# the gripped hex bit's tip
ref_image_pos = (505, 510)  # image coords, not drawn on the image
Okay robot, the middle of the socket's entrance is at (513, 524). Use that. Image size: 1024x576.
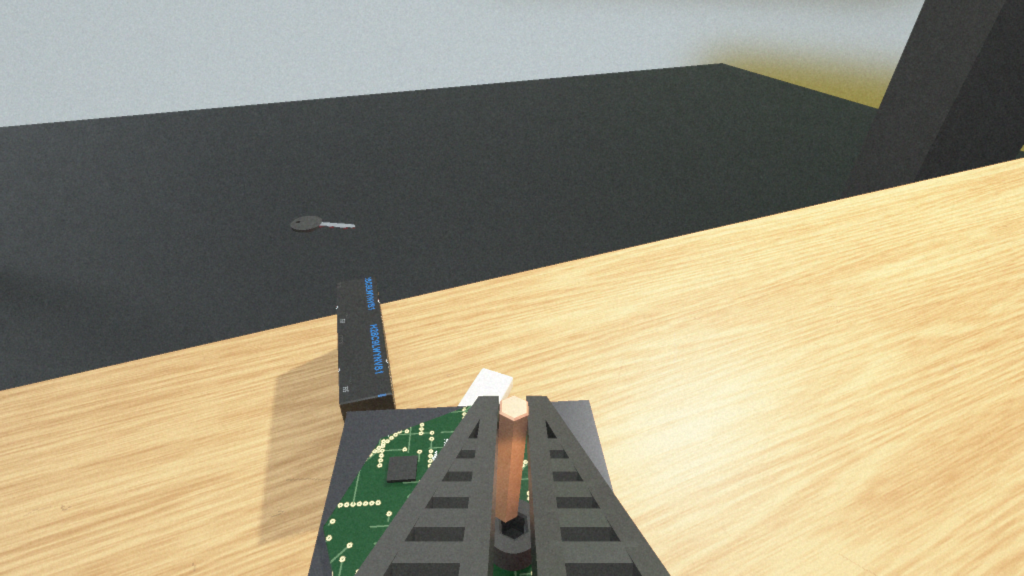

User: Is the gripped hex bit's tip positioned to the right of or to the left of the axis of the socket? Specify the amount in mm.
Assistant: Left, 2.1 mm

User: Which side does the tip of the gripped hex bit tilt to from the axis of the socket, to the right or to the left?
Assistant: Left

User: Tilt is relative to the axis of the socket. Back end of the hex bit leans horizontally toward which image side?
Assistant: Right

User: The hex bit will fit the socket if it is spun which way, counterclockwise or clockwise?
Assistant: counterclockwise

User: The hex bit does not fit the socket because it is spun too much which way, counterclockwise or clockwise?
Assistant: clockwise

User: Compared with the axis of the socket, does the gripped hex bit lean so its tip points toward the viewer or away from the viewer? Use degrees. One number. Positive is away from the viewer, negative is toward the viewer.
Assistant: 1

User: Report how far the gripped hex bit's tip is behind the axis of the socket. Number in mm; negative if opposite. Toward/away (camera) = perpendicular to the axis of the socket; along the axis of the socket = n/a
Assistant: -2.1

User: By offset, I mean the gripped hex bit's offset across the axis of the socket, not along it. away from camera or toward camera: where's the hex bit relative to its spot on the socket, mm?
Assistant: toward camera, 2.1 mm

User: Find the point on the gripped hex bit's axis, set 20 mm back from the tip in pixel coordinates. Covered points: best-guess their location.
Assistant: (509, 460)

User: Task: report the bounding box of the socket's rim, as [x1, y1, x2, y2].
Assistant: [501, 512, 525, 537]

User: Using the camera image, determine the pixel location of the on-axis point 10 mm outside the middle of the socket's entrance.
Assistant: (514, 502)

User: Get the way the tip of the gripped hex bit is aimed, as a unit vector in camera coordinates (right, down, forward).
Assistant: [-0.05, 0.81, 0.59]

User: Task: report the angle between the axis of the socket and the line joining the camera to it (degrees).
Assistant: 29°

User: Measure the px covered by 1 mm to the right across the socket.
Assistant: 3.9

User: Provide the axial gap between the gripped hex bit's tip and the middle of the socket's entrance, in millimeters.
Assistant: 10.1 mm

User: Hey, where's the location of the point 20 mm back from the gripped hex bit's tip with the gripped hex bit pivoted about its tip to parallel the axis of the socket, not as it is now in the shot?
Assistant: (506, 459)

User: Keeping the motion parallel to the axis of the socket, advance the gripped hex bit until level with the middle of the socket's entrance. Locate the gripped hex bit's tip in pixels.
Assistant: (505, 532)

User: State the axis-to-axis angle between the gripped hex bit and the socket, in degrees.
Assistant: 2°
